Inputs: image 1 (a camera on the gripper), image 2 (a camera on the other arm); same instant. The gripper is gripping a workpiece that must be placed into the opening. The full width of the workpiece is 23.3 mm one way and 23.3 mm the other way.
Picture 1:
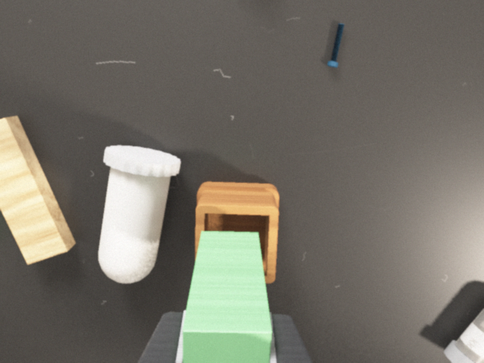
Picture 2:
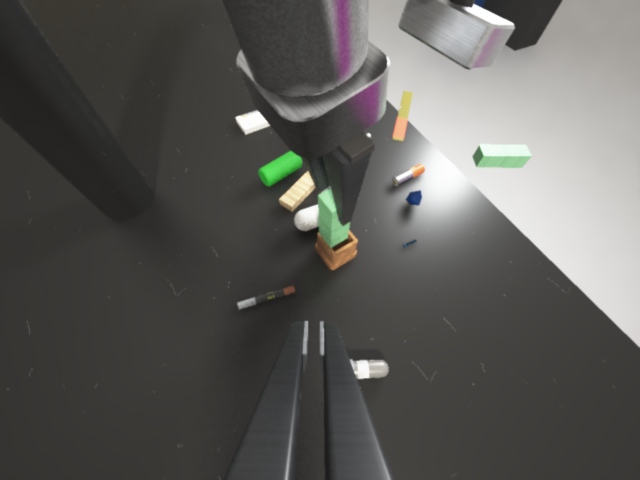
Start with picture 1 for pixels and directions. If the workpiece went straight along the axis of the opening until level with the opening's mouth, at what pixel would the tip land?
x=229, y=254

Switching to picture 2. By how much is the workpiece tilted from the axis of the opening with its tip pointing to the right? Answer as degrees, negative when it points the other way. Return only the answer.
1

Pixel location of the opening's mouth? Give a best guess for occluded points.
x=337, y=237

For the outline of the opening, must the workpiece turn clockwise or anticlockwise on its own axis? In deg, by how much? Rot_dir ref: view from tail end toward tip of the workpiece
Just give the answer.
0°

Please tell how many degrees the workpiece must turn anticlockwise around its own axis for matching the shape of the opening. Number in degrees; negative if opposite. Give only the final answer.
0

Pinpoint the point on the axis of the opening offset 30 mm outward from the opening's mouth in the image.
x=339, y=222

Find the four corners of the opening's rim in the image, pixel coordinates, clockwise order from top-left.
x=320, y=234, x=340, y=223, x=354, y=240, x=334, y=251

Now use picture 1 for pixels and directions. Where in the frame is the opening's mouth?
x=236, y=245

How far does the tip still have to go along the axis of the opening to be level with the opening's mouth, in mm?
3.8 mm

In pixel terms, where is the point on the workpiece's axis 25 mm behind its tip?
x=228, y=286

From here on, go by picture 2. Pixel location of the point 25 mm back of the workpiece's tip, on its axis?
x=333, y=223

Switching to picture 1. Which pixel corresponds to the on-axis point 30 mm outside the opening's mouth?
x=234, y=274

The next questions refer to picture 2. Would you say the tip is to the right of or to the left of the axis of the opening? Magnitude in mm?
Left, 5.0 mm

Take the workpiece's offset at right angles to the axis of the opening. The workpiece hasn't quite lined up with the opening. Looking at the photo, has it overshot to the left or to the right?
It has overshot to the left.

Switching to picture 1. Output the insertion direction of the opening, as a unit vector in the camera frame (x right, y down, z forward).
[0.01, -0.23, 0.97]

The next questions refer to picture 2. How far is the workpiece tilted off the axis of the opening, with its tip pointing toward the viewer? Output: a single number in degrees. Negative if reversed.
-3

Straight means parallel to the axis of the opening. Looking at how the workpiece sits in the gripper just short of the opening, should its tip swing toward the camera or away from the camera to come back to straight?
Its tip should swing 3° toward the camera.

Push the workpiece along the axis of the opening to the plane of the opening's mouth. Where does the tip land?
x=333, y=237

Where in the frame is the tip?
x=333, y=235

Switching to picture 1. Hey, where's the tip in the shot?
x=229, y=257

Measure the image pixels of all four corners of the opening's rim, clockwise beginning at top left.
x=204, y=213, x=269, y=215, x=266, y=275, x=203, y=273
